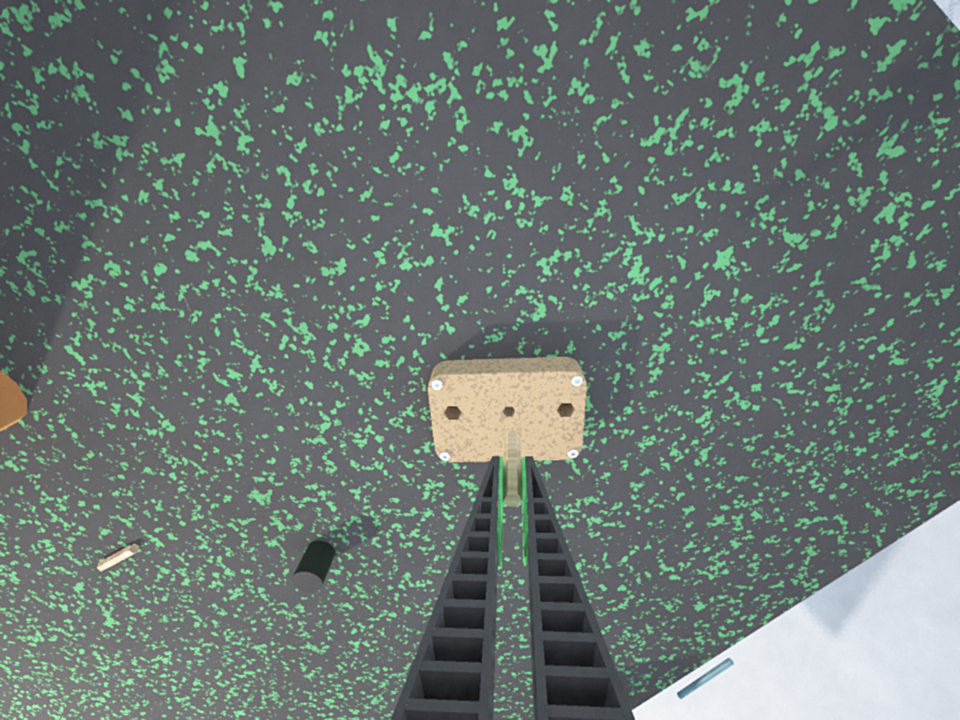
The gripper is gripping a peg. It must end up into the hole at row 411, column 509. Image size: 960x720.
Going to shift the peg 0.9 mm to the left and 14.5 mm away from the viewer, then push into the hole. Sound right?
Yes. It's already straight, so go ahead.
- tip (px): (512,437)
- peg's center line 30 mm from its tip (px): (512,485)
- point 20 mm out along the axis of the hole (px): (510,432)
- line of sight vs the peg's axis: 37°
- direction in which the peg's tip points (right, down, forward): [0.05, -0.45, 0.89]
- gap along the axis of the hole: 44.1 mm
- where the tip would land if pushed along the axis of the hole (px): (509,388)
